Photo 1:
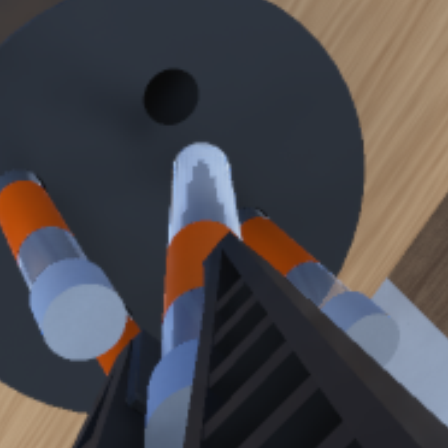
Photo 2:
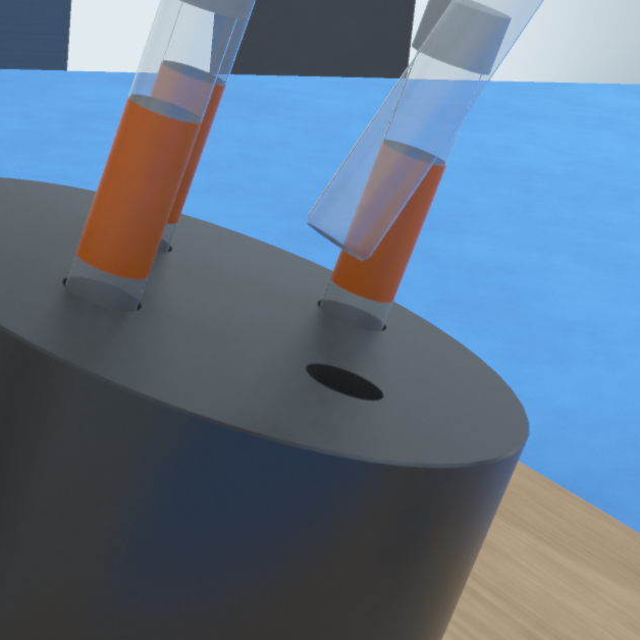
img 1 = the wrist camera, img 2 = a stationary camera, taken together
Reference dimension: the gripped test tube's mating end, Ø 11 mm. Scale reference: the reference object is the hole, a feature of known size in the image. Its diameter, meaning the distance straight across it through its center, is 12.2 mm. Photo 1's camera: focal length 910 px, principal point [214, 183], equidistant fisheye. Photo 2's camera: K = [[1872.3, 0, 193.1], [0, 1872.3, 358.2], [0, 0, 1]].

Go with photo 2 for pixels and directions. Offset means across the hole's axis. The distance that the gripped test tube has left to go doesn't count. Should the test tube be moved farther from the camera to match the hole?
No
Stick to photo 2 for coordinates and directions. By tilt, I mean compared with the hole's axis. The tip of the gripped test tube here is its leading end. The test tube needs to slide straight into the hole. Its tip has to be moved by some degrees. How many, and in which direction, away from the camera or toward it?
17 degrees, away from the camera.
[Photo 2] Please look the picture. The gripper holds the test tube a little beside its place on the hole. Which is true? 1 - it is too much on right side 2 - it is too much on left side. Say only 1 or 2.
2
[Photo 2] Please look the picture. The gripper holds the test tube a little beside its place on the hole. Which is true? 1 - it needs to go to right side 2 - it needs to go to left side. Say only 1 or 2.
1
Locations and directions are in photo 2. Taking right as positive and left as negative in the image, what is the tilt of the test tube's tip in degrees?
-13°
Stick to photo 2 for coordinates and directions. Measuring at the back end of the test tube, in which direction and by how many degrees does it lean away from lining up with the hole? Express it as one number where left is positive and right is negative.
-13°
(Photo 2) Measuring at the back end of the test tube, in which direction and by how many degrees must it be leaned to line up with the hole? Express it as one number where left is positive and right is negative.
+13°
